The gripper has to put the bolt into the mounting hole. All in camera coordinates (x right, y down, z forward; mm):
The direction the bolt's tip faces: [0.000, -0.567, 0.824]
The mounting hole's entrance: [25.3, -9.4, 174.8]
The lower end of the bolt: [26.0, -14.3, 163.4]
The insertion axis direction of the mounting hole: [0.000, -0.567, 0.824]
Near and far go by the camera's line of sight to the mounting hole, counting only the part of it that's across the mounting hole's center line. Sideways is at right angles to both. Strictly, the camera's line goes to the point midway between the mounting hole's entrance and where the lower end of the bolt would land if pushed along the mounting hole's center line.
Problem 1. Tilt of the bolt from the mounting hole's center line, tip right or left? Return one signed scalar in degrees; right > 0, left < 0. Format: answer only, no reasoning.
0.0
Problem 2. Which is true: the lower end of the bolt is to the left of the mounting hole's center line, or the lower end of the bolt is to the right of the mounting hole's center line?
Right
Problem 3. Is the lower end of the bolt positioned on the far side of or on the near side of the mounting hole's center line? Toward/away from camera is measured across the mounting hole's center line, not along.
Near side
